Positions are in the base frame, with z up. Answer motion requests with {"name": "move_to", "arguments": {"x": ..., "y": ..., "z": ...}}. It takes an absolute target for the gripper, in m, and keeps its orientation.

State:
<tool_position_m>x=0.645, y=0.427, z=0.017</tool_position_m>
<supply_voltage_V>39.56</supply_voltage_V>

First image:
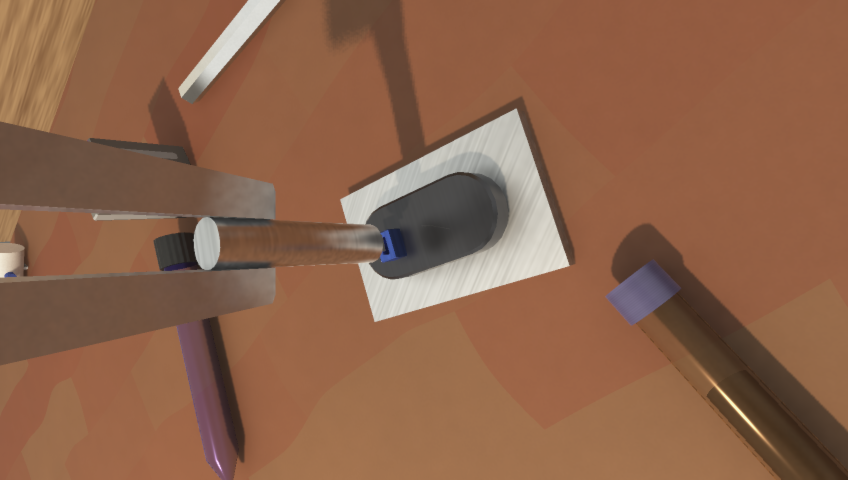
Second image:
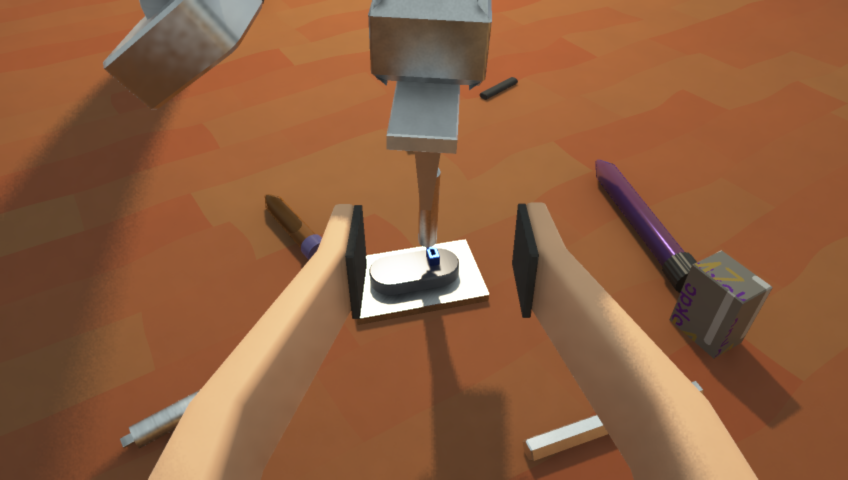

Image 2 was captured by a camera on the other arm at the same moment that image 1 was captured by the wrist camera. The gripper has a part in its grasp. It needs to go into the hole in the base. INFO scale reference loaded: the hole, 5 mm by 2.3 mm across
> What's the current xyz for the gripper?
x=0.645, y=0.427, z=0.017
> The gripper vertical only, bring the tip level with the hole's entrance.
{"name": "move_to", "arguments": {"x": 0.645, "y": 0.427, "z": 0.013}}
